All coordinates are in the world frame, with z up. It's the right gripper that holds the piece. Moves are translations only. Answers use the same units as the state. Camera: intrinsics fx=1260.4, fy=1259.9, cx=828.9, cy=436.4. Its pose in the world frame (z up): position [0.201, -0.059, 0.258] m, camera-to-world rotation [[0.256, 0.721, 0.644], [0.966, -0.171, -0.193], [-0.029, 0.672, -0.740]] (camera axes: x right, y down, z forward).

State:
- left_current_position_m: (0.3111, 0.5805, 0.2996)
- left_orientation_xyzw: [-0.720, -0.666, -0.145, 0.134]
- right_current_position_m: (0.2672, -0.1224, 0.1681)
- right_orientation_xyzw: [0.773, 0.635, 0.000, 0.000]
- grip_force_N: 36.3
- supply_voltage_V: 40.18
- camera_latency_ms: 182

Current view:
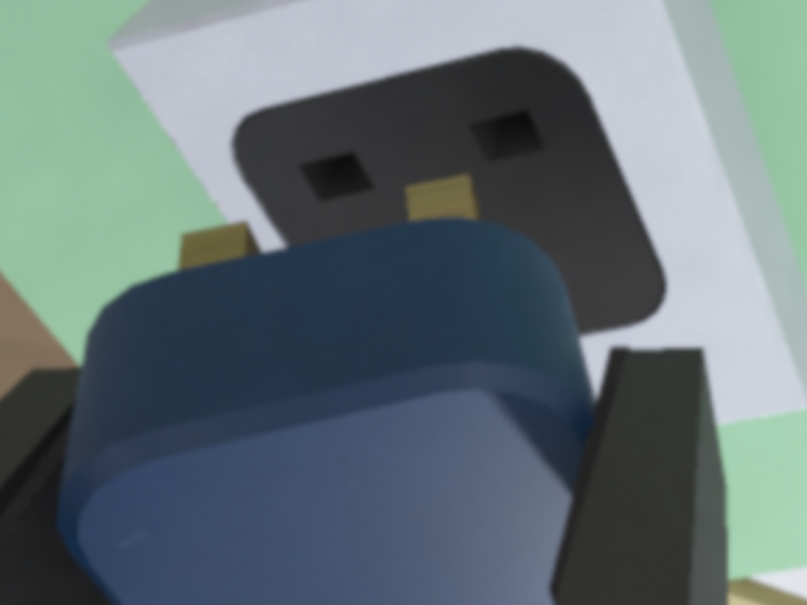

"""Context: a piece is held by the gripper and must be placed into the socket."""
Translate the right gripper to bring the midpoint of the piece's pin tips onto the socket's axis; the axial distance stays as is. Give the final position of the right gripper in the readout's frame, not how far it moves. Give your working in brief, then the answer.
Now at (0.2672, -0.1224, 0.1681)
Move by (0.0056, 0.0029, 0.0000)
x: 0.2672 + 0.0056 = 0.2728
y: -0.1224 + 0.0029 = -0.1195
z: 0.1681 + 0.0000 = 0.1681
=> (0.2728, -0.1195, 0.1681)
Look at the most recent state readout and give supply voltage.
40.18 V
